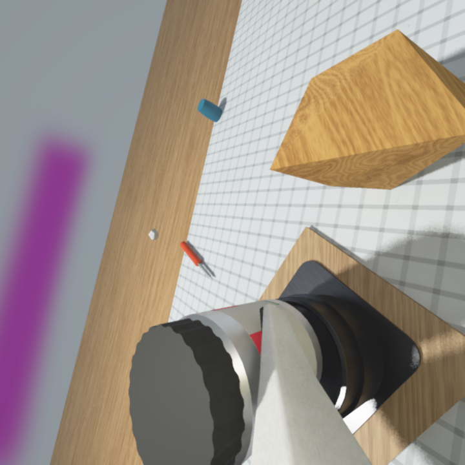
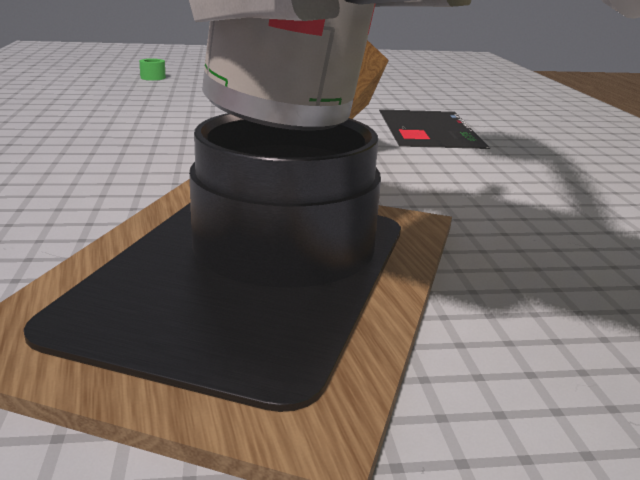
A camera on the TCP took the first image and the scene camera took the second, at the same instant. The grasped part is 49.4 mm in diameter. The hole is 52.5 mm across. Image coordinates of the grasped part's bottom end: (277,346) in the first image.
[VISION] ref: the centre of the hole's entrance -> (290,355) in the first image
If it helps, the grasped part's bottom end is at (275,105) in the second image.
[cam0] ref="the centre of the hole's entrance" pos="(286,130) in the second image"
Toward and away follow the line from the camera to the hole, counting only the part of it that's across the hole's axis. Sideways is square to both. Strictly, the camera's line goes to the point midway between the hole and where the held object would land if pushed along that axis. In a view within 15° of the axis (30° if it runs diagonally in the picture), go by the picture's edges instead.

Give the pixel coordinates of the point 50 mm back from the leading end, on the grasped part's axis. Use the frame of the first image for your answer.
(207,382)

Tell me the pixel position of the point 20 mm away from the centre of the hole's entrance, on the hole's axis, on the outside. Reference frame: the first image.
(265,361)

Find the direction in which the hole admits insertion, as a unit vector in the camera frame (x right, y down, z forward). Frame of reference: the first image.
[0.75, 0.20, 0.63]

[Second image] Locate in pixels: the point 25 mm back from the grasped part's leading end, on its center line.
(289,29)

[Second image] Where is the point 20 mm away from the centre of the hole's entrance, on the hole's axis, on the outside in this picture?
(288,70)

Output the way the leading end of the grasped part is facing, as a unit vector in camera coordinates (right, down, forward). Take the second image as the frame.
[-0.19, 0.87, 0.45]

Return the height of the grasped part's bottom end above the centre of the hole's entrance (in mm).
8 mm

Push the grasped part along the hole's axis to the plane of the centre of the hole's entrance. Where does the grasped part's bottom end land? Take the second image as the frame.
(275,127)

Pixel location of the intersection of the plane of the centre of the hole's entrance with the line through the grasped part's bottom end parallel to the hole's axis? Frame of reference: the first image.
(286,345)

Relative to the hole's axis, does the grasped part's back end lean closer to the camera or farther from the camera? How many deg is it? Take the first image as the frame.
Closer, 5°

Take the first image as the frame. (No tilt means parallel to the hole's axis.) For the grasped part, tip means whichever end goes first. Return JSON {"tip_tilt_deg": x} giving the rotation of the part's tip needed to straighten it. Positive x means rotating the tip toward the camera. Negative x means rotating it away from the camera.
{"tip_tilt_deg": 5}

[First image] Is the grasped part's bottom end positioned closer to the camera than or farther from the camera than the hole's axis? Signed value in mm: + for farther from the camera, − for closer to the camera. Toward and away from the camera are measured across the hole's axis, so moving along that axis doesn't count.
1

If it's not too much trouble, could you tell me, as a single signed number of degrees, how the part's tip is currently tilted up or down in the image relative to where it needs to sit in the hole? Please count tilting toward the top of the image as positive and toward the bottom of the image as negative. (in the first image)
+8°

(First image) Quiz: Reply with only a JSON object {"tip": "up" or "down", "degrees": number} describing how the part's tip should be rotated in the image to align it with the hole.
{"tip": "down", "degrees": 8}

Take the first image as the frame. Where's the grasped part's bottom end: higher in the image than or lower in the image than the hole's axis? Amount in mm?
Higher, 5 mm
